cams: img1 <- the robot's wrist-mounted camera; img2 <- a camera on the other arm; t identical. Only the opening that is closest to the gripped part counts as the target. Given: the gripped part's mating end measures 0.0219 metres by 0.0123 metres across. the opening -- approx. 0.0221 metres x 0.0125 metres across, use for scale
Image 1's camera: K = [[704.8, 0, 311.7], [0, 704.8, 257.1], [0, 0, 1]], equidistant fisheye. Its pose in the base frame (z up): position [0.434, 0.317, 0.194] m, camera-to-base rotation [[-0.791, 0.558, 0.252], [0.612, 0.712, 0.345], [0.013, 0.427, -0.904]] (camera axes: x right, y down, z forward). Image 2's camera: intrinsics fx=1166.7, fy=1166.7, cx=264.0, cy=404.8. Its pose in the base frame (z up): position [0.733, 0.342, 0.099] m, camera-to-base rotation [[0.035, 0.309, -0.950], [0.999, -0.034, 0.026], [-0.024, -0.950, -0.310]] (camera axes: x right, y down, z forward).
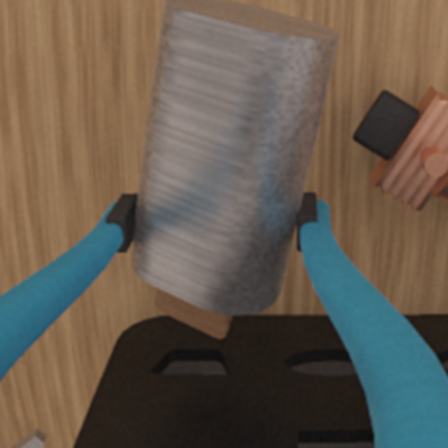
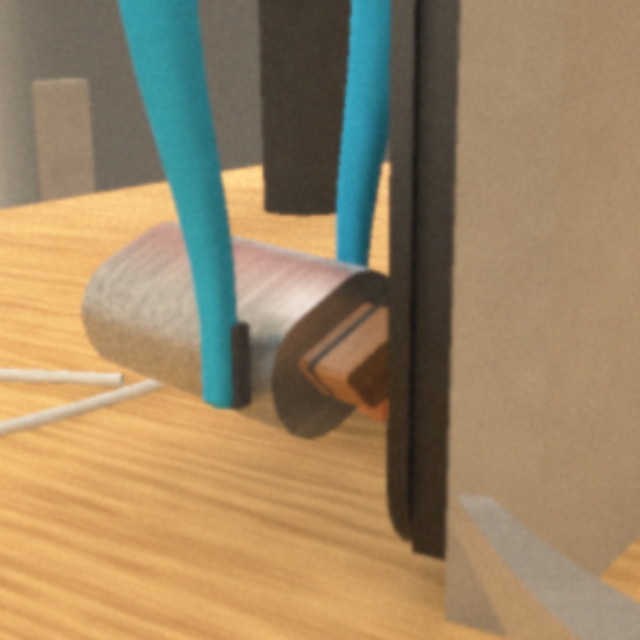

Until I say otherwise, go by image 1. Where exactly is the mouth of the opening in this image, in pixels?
(192, 361)
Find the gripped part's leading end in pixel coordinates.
(199, 314)
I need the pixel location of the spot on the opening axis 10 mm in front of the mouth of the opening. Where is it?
(189, 330)
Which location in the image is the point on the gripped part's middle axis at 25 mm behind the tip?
(212, 230)
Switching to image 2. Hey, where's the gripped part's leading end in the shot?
(386, 369)
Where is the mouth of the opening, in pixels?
(452, 395)
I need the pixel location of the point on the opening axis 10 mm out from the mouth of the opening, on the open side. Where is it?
(405, 387)
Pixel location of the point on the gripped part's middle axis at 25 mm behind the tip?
(299, 341)
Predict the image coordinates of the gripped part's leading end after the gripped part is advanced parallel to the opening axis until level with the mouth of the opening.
(460, 381)
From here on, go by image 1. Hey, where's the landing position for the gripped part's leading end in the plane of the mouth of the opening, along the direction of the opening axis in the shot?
(203, 365)
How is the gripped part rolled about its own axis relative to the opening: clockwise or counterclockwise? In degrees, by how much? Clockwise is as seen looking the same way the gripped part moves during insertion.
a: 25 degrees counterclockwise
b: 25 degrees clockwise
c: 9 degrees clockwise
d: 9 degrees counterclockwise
b
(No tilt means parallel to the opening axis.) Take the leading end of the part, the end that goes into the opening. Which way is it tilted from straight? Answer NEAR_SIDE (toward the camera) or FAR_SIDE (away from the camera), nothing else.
FAR_SIDE
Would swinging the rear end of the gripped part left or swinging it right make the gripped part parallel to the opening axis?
Left
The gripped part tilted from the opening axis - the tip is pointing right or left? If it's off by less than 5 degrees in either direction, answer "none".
Left
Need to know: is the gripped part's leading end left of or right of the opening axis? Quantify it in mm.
2.9 mm right
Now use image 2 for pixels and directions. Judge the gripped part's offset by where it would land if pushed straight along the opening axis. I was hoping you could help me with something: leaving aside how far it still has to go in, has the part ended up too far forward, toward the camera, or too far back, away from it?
back
